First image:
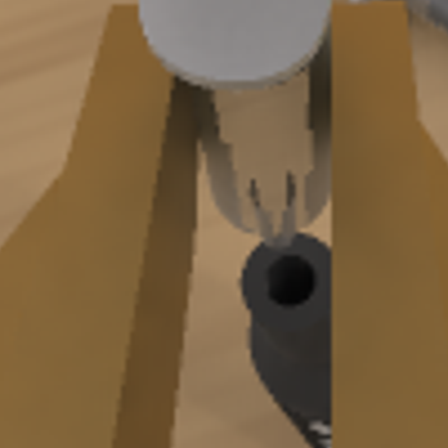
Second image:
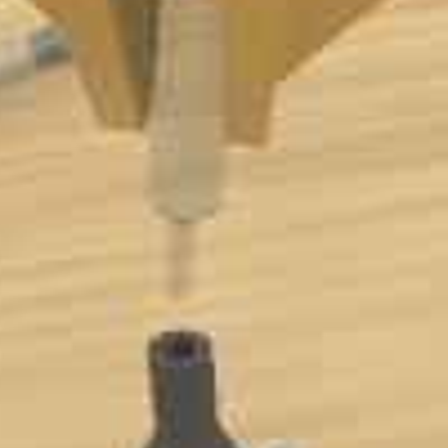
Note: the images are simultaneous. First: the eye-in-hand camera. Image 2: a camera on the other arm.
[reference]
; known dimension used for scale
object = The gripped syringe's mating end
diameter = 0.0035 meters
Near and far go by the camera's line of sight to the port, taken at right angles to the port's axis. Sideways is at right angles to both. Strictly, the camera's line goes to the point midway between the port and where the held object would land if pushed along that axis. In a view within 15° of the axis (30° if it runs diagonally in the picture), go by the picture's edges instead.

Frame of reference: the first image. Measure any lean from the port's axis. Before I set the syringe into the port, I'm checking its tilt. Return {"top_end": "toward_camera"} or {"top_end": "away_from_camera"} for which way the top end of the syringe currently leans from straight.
{"top_end": "toward_camera"}

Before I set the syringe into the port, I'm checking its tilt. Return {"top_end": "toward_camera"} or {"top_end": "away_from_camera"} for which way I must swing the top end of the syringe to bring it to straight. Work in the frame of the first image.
{"top_end": "away_from_camera"}

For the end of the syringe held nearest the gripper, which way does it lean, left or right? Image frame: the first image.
right

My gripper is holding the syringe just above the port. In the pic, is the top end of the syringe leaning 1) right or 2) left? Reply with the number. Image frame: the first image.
1

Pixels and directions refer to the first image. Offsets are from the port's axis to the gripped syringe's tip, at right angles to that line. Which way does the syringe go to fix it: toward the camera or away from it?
Toward the camera, 1.9 mm.

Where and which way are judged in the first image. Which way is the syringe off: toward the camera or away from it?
Away from the camera, 1.9 mm.

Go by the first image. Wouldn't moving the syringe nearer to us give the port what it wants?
Yes

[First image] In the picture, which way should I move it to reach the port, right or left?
left

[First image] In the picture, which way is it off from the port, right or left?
right

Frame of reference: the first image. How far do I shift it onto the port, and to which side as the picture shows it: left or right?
1.1 mm to the left
